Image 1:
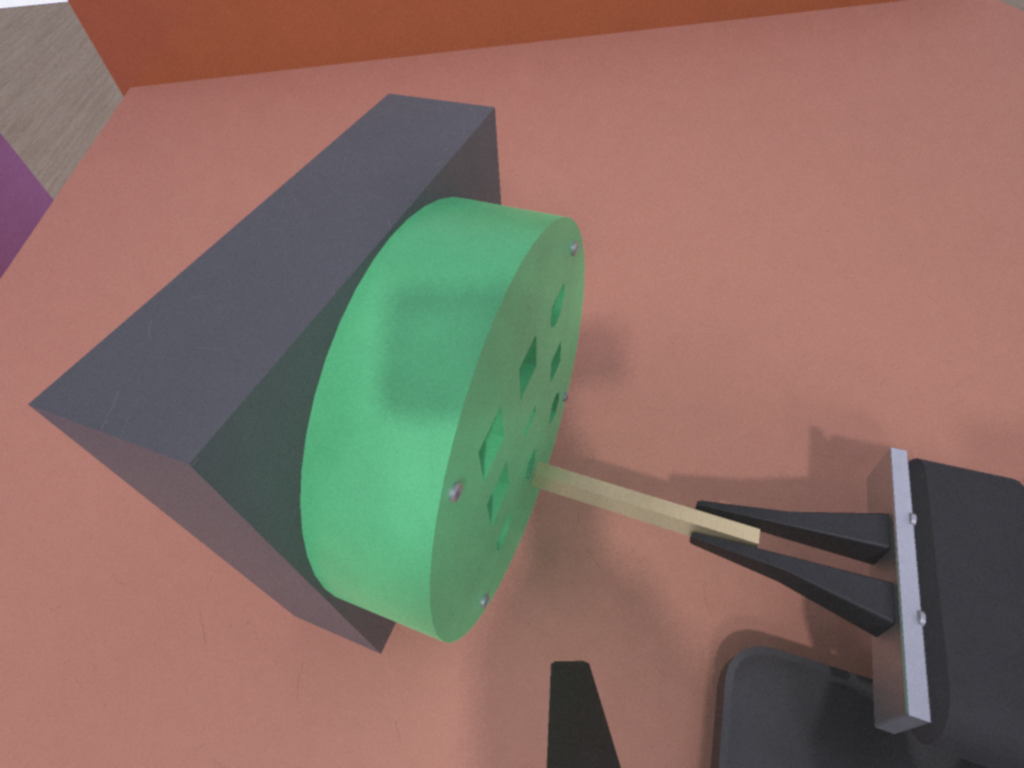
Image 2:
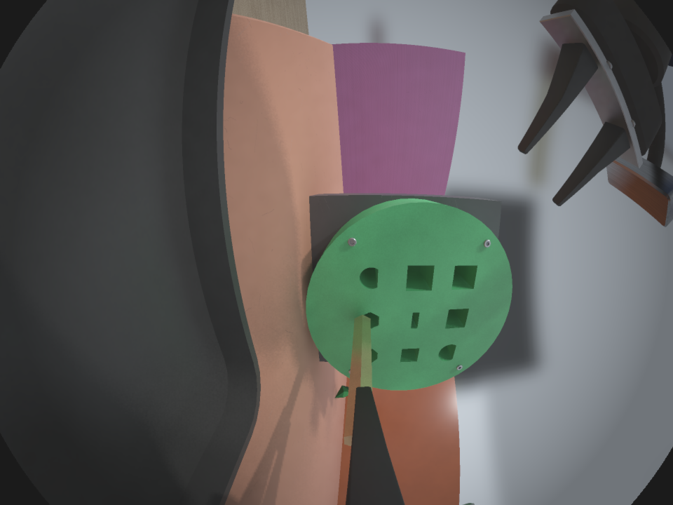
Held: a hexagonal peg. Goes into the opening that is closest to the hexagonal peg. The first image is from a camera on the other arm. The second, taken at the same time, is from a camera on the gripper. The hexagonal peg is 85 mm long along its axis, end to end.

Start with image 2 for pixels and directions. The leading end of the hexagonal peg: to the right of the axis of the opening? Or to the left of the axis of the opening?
Left

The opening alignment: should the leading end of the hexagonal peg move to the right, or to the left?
Right

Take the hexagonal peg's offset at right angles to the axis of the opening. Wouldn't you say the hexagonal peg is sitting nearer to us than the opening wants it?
Yes

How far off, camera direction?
1 mm too close to the camera.

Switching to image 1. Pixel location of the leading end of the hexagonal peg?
(536, 473)

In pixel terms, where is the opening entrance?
(531, 464)

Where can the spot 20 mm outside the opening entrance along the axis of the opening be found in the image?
(578, 479)

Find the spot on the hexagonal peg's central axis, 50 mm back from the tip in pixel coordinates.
(659, 512)

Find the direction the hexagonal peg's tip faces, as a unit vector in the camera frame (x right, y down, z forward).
[-0.93, -0.25, 0.25]

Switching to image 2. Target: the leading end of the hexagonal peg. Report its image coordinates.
(362, 322)

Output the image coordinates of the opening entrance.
(369, 321)

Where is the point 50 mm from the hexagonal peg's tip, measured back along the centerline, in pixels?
(360, 377)

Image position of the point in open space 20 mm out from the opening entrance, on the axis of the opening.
(370, 339)

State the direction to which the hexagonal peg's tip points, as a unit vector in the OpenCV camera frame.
[0.09, -0.27, 0.96]

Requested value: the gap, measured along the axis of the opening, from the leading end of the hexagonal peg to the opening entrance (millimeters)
3 mm

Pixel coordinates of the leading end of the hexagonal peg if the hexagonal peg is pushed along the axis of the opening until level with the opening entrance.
(362, 320)

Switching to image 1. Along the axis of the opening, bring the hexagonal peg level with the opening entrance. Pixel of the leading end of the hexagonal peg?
(530, 472)
